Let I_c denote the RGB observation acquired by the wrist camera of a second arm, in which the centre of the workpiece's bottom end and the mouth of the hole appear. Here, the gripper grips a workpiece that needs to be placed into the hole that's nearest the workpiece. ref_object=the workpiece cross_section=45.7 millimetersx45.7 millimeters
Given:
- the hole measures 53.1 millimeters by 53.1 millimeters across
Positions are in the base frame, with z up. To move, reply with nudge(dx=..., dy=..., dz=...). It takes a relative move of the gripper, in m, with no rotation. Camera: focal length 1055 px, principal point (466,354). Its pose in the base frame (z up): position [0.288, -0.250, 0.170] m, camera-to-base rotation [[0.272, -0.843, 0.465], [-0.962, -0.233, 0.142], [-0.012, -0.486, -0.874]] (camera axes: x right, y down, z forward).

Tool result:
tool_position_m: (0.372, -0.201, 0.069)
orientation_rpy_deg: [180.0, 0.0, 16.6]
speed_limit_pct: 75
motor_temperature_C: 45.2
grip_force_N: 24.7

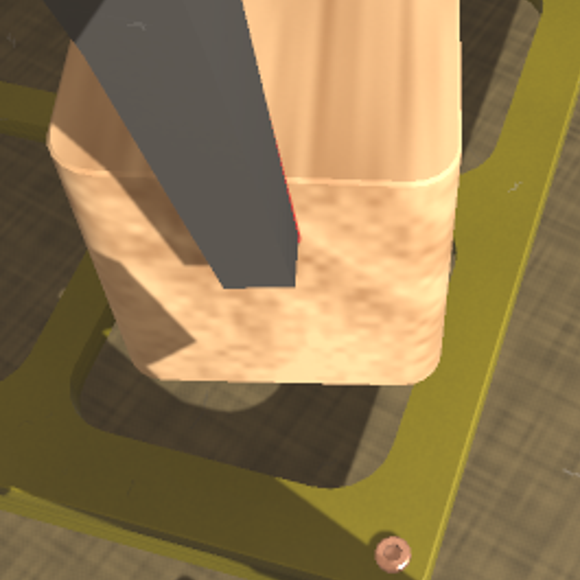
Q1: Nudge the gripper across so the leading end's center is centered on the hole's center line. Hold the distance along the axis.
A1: nudge(dx=-0.005, dy=0.004, dz=0.000)
